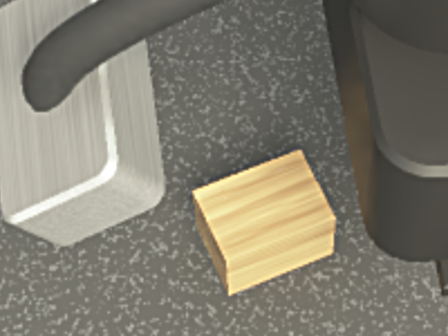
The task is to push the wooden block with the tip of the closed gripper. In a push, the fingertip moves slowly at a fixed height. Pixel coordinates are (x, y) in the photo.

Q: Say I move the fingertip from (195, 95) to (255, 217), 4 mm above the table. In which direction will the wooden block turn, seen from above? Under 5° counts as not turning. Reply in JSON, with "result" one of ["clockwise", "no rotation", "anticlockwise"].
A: {"result": "no rotation"}
